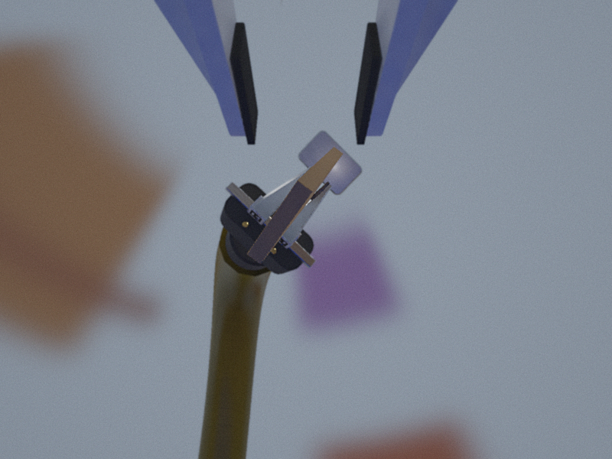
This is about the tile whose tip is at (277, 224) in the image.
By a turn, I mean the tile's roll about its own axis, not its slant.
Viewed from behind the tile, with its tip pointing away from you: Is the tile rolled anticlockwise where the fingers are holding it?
no
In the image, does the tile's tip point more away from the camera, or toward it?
toward
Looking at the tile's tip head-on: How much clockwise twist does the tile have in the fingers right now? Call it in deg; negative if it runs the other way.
-8
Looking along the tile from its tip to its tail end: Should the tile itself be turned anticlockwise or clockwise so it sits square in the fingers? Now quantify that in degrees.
clockwise, 8°
